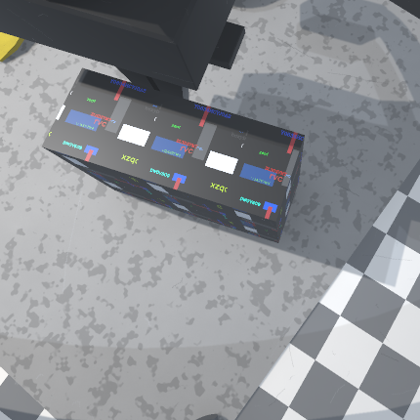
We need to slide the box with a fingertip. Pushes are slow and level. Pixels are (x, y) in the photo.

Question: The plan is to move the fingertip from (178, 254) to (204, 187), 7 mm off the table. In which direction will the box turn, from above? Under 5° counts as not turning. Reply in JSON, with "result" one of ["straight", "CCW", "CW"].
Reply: {"result": "straight"}
